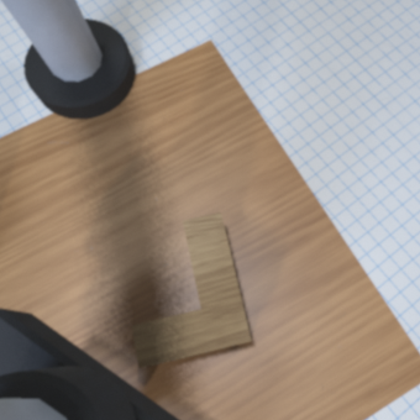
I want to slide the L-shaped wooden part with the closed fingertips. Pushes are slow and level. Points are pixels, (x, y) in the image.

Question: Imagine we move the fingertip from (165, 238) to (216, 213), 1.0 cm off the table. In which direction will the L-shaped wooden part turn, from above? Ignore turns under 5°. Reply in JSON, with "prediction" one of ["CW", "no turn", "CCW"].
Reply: {"prediction": "CW"}

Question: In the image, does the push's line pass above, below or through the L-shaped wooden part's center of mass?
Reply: Above it

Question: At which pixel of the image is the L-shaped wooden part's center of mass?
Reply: (202, 300)

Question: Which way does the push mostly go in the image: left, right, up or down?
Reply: right
